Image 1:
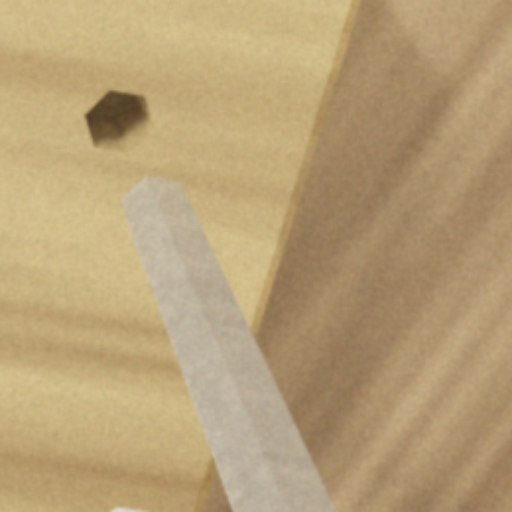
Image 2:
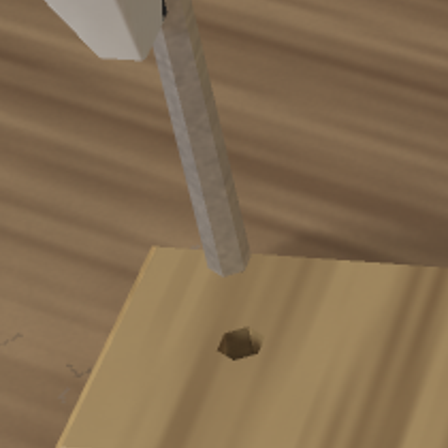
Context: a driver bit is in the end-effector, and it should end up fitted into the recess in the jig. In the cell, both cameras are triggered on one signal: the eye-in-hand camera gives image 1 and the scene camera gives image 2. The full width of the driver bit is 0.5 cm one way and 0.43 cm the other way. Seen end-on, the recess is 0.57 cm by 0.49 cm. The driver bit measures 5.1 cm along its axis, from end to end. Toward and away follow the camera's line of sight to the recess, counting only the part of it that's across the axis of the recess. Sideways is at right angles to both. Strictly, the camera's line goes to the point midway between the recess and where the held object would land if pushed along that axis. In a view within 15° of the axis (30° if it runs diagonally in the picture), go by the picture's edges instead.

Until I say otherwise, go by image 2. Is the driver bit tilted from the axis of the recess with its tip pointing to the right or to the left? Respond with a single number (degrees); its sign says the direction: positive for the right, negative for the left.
1
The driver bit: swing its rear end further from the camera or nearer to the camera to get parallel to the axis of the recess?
Further
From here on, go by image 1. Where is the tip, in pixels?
(154, 204)
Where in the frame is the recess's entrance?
(119, 121)
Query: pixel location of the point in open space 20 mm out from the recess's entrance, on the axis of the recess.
(184, 247)
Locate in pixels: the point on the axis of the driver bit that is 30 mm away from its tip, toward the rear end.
(269, 481)
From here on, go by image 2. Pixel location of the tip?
(230, 263)
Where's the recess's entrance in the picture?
(241, 343)
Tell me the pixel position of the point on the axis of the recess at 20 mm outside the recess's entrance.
(213, 213)
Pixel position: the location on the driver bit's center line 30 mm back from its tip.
(181, 62)
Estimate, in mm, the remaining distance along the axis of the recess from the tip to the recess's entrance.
13 mm
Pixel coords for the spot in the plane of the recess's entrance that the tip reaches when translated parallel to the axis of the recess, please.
(247, 344)
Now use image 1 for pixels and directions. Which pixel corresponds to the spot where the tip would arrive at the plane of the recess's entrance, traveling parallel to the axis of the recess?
(116, 130)
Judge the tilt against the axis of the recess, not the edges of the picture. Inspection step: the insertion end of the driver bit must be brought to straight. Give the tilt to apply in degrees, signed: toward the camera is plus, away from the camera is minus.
2°
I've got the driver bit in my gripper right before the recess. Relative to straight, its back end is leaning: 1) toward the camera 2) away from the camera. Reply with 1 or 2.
1
